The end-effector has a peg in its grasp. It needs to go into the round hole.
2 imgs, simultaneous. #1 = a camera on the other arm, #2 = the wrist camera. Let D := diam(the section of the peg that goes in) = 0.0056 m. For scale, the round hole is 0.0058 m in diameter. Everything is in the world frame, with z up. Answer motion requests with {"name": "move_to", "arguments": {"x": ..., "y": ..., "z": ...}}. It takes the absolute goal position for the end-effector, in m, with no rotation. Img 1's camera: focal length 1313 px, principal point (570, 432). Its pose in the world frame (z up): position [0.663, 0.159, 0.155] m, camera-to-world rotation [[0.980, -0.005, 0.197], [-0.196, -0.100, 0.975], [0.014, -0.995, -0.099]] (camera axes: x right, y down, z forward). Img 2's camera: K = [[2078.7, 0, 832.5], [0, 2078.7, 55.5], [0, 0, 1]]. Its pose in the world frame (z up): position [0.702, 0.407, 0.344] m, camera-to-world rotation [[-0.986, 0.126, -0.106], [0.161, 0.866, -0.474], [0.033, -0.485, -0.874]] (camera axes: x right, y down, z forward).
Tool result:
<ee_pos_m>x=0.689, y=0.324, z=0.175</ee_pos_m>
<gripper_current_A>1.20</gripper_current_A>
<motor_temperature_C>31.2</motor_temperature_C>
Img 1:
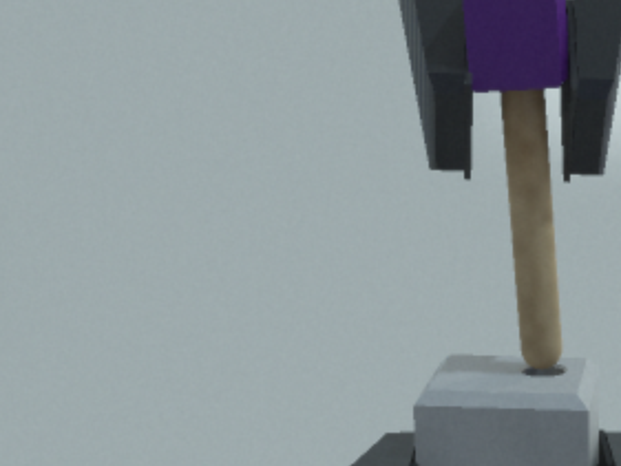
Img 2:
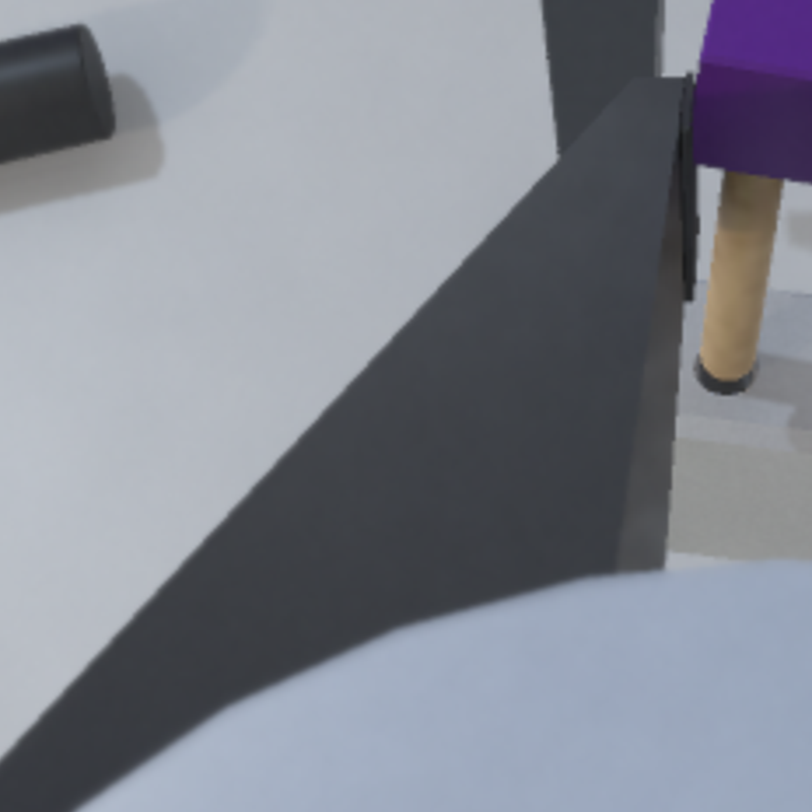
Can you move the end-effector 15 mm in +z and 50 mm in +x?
{"name": "move_to", "arguments": {"x": 0.739, "y": 0.324, "z": 0.190}}

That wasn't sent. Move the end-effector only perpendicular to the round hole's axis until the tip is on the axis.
{"name": "move_to", "arguments": {"x": 0.689, "y": 0.324, "z": 0.175}}

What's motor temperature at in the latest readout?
31.2 C
